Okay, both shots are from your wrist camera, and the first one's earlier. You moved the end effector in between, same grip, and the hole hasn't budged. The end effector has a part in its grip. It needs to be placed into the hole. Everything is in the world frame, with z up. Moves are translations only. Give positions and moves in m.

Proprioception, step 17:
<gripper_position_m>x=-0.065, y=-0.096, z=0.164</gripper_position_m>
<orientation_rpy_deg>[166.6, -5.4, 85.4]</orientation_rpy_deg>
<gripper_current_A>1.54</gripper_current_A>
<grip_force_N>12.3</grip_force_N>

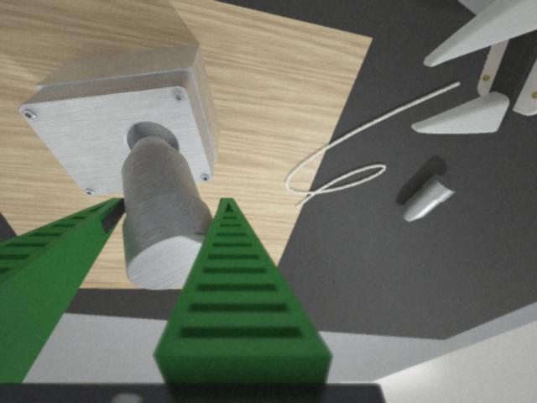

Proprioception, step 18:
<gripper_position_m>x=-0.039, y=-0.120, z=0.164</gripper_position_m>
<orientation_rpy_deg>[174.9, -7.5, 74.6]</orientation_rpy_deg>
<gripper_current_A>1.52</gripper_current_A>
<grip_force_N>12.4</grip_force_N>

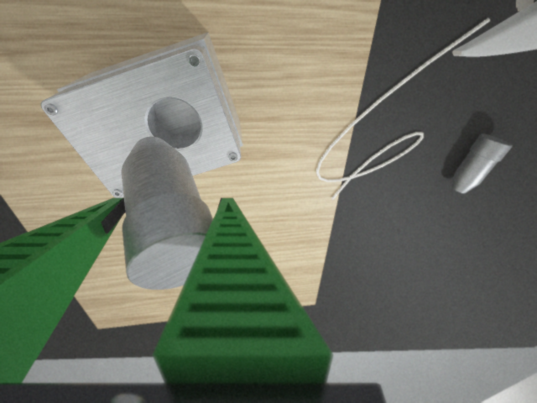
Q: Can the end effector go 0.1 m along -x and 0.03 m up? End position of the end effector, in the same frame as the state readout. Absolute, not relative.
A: x=-0.139, y=-0.120, z=0.194
